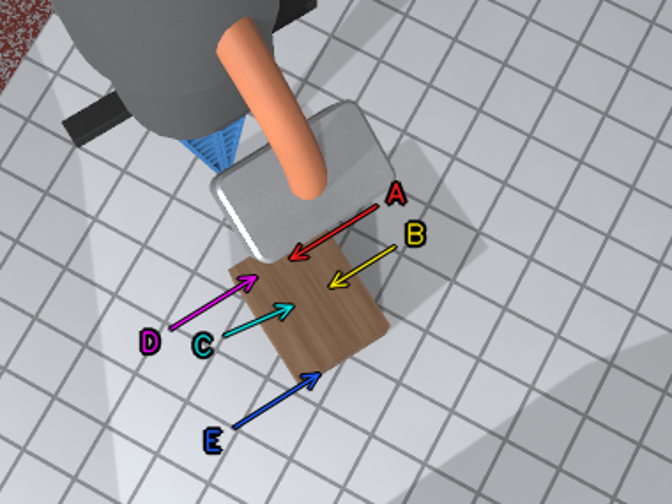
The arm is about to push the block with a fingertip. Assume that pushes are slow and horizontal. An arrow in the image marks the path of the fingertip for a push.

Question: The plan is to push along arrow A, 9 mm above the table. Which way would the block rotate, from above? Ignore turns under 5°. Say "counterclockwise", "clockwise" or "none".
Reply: counterclockwise
